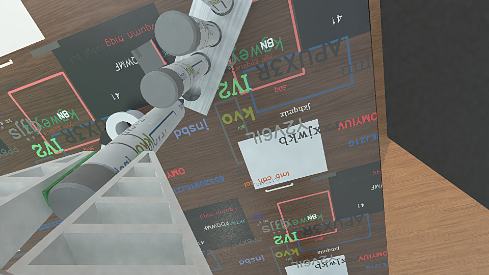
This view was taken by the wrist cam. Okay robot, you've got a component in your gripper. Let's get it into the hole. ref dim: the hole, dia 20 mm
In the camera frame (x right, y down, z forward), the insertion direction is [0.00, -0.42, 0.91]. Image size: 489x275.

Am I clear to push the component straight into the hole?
Yes. It's lined up and straight, so push it straight in.
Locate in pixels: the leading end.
(182, 99)
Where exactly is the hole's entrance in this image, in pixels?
(190, 90)
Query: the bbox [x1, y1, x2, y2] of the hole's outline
[179, 80, 200, 101]
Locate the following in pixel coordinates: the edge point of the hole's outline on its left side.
(179, 90)
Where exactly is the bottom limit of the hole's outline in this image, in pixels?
(191, 101)
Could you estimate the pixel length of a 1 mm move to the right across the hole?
1.1
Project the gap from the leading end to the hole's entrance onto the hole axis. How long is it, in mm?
Unclear at this size: about 13 to 36 mm. A closer look would settle it.
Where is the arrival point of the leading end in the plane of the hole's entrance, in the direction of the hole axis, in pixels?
(190, 91)
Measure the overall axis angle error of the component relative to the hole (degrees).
1
